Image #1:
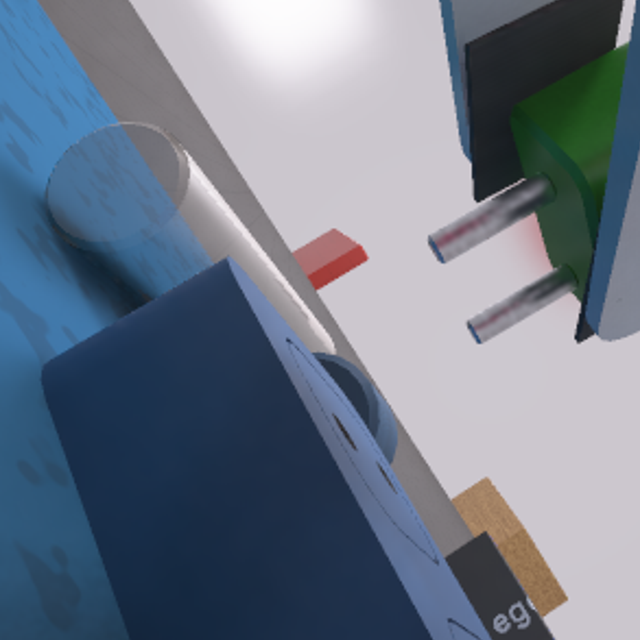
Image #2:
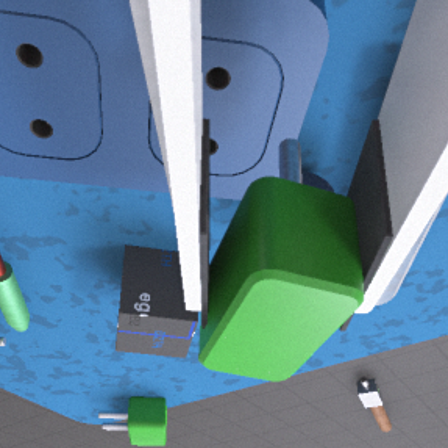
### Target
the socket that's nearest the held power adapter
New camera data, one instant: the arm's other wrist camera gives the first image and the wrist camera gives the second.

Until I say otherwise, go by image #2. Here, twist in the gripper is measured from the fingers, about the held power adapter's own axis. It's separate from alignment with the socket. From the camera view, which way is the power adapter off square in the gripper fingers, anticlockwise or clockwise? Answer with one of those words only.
clockwise
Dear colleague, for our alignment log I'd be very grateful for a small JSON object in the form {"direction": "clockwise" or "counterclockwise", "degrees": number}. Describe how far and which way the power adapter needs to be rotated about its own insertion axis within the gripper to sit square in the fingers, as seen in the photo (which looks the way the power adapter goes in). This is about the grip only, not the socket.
{"direction": "counterclockwise", "degrees": 17}
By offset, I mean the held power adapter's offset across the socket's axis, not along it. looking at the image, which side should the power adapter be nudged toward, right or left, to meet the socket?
left
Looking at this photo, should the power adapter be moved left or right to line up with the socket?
It should be moved left.
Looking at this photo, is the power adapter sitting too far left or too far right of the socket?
It's sitting too far right.
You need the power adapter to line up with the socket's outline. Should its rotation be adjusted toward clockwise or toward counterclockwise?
It should be adjusted toward counterclockwise.
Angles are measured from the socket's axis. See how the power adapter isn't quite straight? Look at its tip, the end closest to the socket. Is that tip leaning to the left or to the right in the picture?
Right
